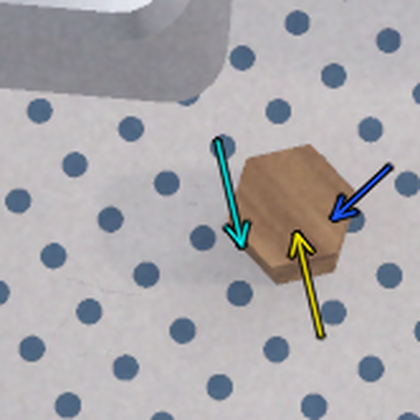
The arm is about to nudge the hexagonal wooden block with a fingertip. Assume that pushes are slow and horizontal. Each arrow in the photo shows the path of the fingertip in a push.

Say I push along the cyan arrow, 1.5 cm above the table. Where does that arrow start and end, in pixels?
From (217, 140) to (241, 245)

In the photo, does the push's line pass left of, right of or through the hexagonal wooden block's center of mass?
Left of it

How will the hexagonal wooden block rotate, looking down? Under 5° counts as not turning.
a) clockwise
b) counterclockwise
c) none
b
